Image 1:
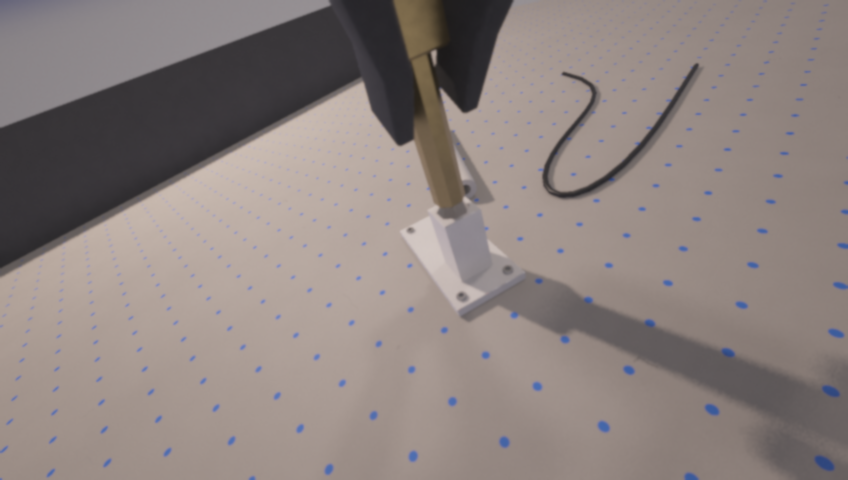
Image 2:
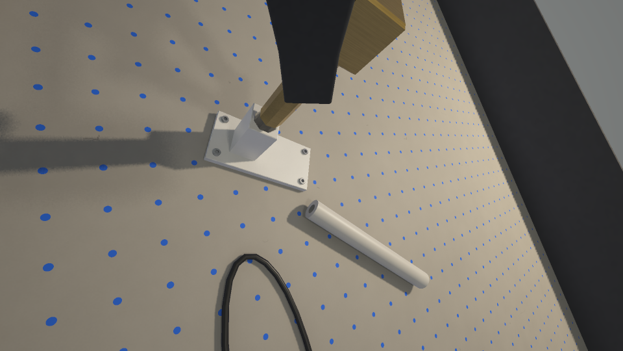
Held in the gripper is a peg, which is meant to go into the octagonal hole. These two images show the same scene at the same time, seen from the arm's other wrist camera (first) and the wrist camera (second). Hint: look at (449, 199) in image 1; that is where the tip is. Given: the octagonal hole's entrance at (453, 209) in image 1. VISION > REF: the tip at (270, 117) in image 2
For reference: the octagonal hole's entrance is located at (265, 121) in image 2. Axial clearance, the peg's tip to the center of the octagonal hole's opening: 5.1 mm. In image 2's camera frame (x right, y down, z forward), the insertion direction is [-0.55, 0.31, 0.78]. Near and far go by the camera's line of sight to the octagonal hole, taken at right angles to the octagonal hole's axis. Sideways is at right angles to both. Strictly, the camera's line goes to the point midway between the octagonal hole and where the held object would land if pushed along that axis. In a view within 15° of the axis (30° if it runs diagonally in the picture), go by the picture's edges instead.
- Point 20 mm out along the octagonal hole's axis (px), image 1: (442, 169)
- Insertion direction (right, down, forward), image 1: [0.28, 0.74, 0.62]
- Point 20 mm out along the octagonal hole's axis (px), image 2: (281, 102)
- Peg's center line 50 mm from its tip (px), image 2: (322, 58)
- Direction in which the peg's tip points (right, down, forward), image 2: [-0.55, 0.31, 0.78]
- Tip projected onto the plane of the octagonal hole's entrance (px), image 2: (267, 121)
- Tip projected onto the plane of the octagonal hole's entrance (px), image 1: (452, 208)
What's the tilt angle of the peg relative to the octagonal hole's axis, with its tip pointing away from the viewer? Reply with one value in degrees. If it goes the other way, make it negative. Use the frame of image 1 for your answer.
0
